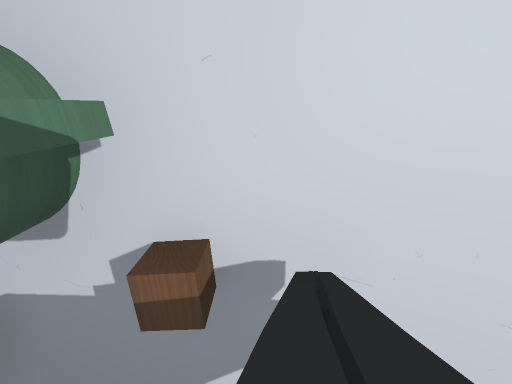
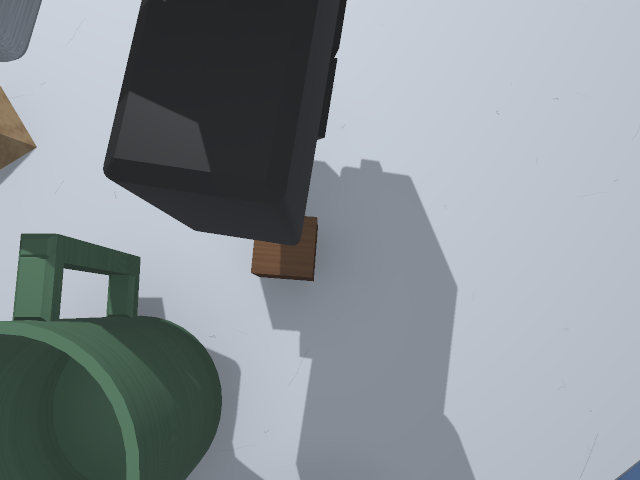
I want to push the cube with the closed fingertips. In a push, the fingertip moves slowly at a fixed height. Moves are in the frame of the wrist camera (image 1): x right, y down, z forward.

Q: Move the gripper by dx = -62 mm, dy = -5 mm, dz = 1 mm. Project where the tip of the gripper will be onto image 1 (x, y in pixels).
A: [165, 272]

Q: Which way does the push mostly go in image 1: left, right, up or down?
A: left

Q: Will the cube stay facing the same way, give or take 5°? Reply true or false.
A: false

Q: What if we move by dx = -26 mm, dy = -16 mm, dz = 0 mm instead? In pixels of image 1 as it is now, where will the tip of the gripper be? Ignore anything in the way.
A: [250, 246]

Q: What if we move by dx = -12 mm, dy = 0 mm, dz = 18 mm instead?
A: [279, 272]
